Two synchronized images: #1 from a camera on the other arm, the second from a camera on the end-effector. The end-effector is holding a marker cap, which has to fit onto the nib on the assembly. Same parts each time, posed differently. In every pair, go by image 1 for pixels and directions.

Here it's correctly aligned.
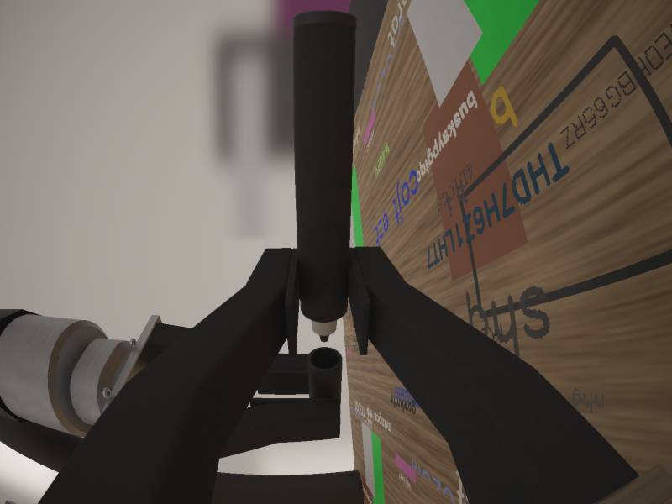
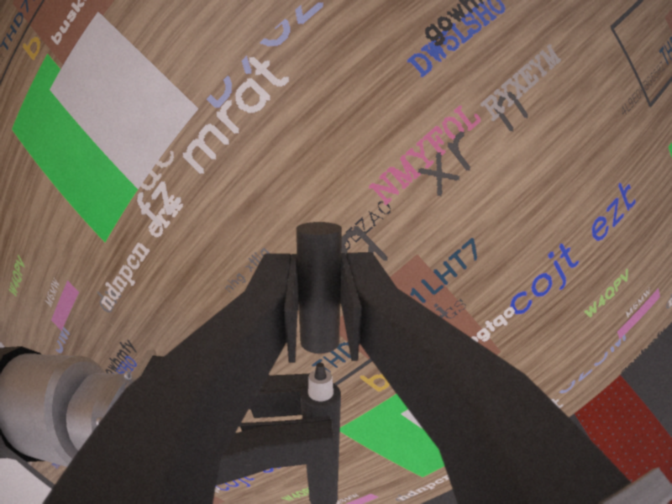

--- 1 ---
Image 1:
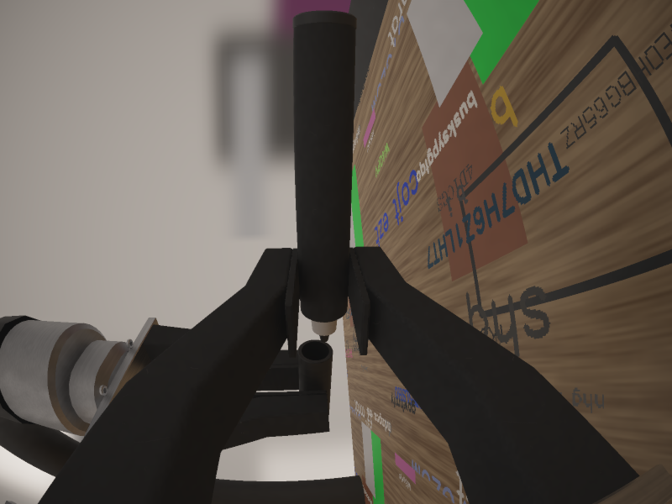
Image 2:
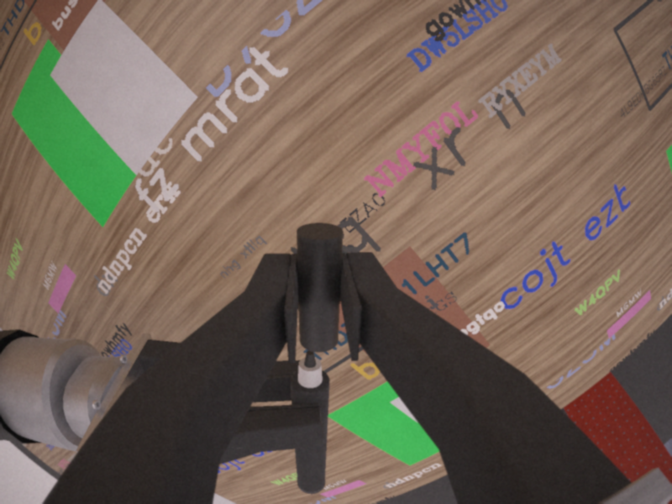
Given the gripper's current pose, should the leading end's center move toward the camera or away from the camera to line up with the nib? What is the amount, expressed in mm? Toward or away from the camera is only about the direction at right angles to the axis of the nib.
3.2 mm toward
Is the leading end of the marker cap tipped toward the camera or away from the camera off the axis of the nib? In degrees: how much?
1 deg away
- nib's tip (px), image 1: (324, 339)
